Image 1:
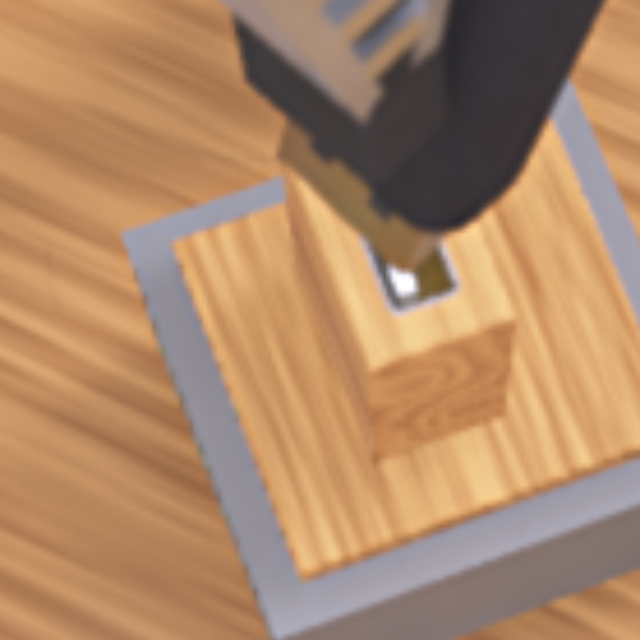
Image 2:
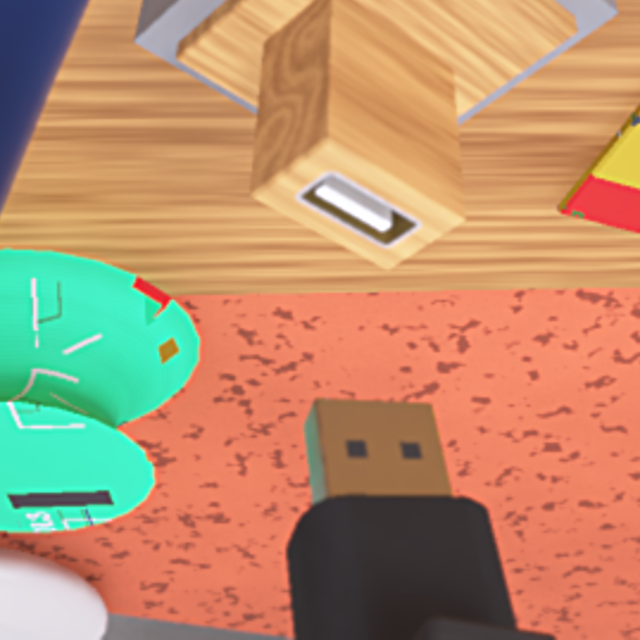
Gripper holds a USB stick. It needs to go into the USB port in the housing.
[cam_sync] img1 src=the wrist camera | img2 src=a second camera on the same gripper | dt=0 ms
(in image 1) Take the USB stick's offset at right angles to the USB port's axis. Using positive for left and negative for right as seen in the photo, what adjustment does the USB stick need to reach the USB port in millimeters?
-2 mm
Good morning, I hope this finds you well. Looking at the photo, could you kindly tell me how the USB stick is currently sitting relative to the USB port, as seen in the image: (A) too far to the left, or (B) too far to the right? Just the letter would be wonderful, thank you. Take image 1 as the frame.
A
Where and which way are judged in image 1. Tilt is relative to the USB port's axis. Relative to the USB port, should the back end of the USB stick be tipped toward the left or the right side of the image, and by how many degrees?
Toward the left side, 10.4 degrees
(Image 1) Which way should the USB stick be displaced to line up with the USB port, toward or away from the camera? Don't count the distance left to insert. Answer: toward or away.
away
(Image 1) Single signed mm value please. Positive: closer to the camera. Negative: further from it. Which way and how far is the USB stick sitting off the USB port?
6
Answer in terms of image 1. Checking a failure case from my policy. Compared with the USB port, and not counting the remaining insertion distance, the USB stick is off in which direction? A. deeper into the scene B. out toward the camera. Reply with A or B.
B
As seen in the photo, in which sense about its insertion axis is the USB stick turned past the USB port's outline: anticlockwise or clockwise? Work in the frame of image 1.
anticlockwise
